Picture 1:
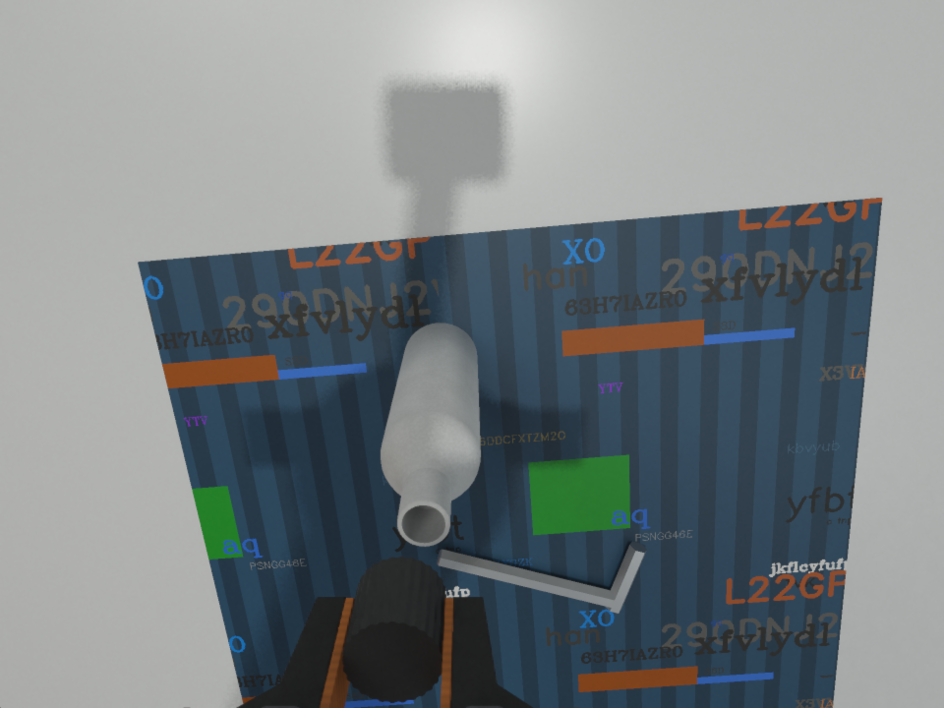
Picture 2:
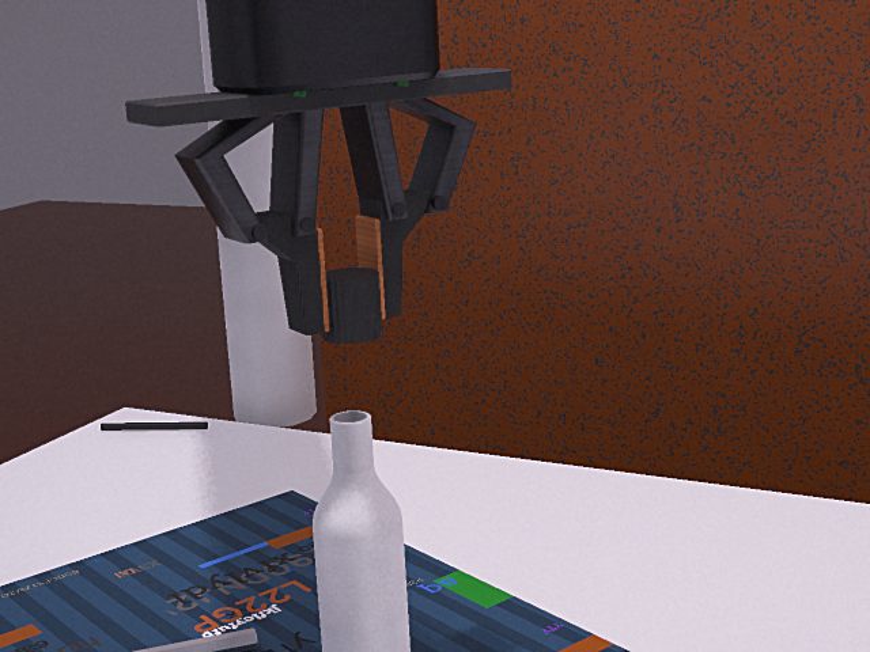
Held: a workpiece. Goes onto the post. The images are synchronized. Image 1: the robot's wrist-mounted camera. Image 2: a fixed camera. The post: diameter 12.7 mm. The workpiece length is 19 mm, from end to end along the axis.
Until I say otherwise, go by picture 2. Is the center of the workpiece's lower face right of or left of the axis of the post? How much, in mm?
2.5 mm right
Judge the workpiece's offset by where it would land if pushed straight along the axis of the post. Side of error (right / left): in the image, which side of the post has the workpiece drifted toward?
Right
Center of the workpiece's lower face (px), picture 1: (401, 594)
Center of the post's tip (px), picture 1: (423, 524)
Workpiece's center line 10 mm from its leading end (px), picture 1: (397, 628)
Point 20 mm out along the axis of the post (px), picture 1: (418, 576)
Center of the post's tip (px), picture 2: (350, 417)
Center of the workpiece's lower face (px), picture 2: (352, 335)
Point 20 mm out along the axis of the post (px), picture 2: (345, 354)
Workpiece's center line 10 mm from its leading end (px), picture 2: (350, 303)
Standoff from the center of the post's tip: 25.4 mm
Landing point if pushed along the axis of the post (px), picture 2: (358, 414)
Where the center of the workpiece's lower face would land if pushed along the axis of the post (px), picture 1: (410, 525)
